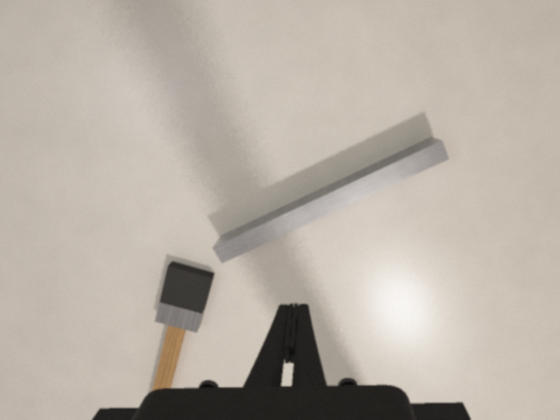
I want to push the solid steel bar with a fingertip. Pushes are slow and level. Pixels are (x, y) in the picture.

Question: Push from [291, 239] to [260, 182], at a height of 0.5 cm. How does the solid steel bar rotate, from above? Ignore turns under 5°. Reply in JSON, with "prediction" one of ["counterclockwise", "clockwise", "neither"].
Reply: {"prediction": "clockwise"}

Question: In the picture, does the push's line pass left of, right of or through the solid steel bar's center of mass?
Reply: Left of it

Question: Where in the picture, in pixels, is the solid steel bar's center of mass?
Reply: [326, 200]

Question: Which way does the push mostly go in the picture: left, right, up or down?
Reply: up
